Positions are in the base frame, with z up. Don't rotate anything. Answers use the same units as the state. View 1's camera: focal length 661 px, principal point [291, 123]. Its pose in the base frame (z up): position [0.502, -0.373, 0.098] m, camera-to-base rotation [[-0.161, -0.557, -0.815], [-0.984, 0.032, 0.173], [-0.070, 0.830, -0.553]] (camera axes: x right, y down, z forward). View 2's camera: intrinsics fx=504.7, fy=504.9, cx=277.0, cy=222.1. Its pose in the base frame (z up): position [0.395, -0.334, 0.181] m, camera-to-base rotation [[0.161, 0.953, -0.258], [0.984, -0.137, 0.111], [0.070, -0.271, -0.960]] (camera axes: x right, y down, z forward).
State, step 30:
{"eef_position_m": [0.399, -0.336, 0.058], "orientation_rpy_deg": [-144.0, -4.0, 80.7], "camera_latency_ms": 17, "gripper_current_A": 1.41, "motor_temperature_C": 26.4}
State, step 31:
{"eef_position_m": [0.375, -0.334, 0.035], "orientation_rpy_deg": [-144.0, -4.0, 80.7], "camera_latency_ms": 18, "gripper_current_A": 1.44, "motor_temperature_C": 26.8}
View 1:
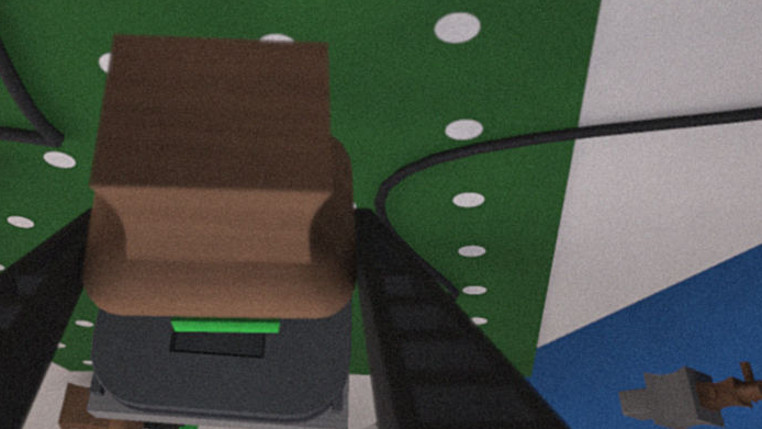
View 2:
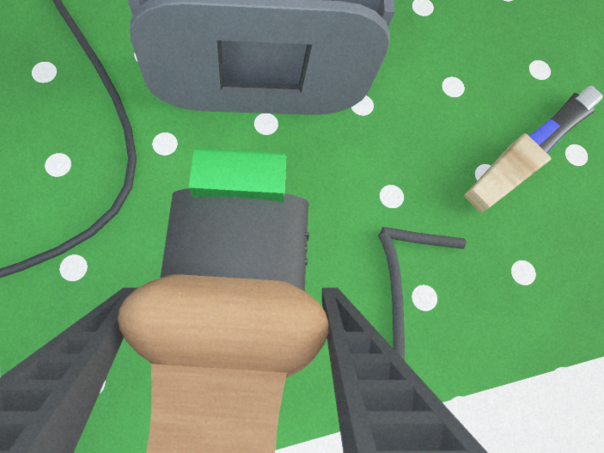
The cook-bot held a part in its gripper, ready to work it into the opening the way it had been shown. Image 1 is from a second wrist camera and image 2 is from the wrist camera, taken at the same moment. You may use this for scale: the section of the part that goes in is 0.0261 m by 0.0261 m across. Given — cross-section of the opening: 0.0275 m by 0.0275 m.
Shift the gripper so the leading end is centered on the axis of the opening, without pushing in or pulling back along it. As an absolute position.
[0.376, -0.328, 0.030]

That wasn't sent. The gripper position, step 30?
[0.399, -0.336, 0.058]
